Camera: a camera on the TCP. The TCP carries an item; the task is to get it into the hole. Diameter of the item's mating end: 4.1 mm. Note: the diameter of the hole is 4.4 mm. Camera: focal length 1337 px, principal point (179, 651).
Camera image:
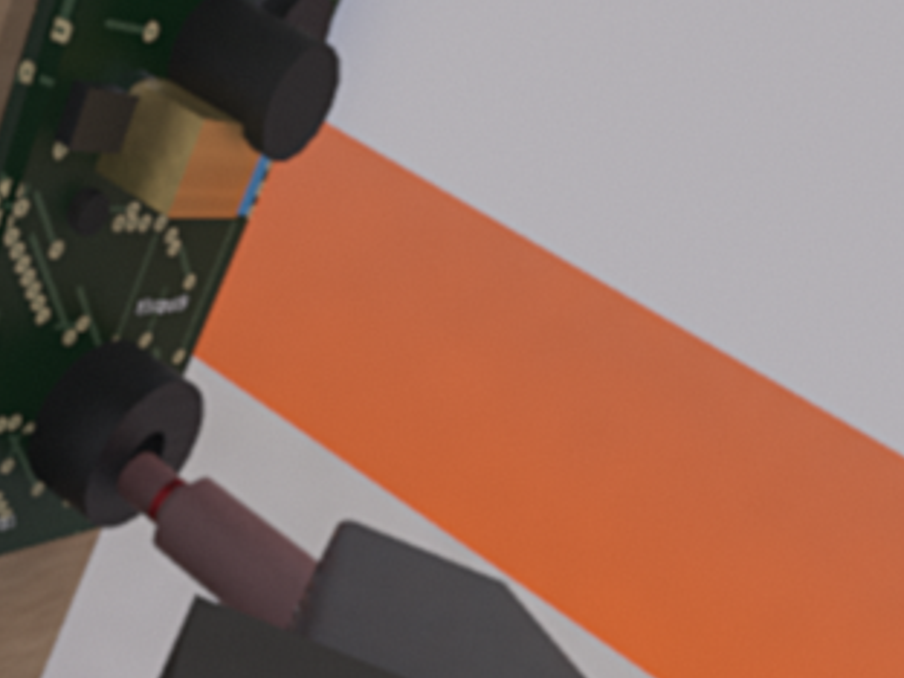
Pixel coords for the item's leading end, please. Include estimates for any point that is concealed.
(134, 474)

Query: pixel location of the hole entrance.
(146, 456)

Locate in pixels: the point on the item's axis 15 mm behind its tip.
(279, 590)

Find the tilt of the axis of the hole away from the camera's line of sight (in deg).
63 degrees

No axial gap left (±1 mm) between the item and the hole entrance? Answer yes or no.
Yes

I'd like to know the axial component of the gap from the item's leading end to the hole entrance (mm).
0.4 mm

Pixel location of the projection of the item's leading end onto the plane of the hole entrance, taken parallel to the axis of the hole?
(130, 471)

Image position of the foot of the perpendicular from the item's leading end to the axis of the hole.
(150, 459)

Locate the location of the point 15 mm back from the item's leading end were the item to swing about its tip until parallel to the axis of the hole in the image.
(282, 583)

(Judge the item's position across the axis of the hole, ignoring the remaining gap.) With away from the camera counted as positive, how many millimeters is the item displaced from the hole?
-0.8 mm

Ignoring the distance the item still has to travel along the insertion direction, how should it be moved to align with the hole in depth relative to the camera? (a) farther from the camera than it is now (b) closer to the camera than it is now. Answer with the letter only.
a

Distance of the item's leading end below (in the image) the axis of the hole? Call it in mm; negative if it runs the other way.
1.6

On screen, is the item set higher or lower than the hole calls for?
lower

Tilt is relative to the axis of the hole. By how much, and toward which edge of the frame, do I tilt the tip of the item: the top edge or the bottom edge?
2° toward the bottom edge

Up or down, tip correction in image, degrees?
Down 2°

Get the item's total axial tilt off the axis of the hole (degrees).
2 degrees
